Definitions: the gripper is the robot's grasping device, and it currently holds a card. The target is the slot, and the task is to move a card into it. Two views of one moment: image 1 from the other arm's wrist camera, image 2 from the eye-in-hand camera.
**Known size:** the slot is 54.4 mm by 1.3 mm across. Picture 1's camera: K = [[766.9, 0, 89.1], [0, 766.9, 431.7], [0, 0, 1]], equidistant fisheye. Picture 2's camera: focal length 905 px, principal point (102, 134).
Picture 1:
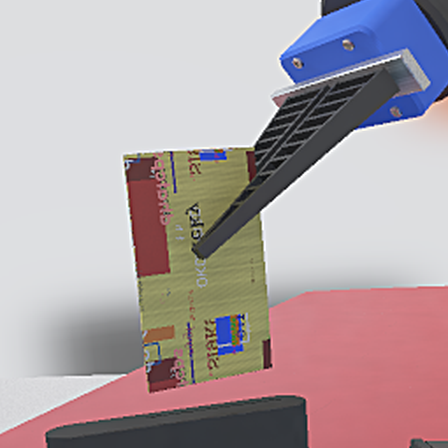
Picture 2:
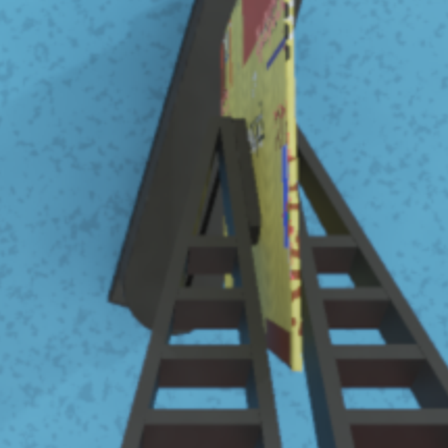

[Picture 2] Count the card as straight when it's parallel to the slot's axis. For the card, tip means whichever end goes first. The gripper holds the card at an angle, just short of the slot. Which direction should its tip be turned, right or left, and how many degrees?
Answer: Left, 3 degrees

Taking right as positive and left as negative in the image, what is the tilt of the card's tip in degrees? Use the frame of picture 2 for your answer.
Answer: 3°

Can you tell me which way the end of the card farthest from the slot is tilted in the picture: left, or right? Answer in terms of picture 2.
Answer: Left

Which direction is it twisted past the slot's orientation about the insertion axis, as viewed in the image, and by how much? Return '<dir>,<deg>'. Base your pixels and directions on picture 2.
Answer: counterclockwise,16

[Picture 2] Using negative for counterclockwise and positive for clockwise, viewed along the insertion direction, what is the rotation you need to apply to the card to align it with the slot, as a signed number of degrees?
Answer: +16°
